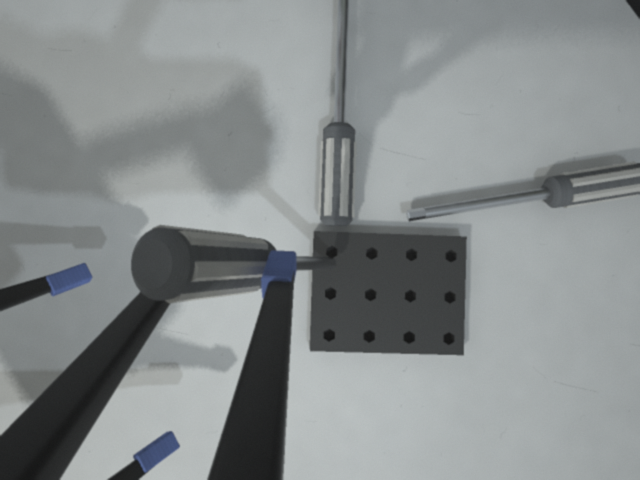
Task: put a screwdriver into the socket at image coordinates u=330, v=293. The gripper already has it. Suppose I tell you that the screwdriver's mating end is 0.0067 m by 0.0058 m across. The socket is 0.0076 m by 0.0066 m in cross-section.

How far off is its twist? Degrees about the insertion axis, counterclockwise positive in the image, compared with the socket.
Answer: +12
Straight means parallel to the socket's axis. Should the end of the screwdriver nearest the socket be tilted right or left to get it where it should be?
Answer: left
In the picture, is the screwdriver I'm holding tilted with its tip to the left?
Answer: No
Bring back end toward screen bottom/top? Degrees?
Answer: Toward screen bottom, 2°
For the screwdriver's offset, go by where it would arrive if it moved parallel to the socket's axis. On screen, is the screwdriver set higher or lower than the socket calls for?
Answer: higher
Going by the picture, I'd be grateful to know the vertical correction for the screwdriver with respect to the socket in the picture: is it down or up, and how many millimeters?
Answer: Down, 17.9 mm
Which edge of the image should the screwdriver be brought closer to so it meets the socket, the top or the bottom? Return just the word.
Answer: bottom
